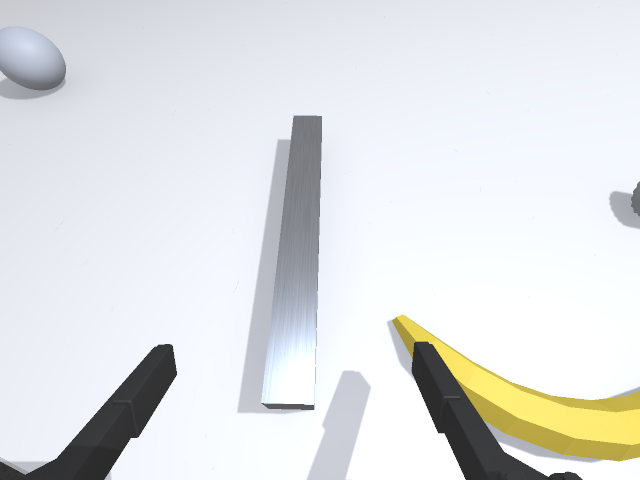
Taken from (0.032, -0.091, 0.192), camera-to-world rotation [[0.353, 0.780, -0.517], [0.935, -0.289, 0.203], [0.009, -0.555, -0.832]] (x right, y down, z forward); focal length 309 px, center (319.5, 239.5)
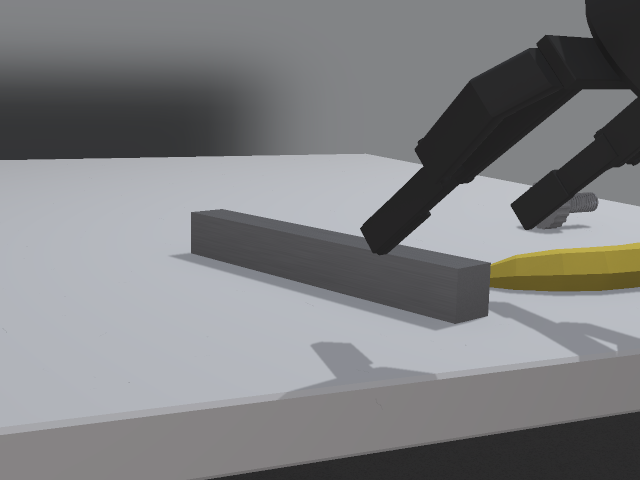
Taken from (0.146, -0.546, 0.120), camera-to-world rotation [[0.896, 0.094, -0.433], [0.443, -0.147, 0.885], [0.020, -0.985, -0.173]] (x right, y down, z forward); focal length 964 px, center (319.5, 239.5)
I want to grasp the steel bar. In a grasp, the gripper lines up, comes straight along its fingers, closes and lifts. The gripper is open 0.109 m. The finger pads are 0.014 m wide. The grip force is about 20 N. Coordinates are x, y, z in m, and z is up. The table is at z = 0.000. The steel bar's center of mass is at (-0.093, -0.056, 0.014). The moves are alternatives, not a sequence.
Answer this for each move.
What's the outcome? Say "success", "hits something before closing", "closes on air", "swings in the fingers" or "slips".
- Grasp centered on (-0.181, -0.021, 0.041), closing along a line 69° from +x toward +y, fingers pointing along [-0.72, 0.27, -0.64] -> closes on air
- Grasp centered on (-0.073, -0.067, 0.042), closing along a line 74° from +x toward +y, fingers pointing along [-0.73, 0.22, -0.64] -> closes on air
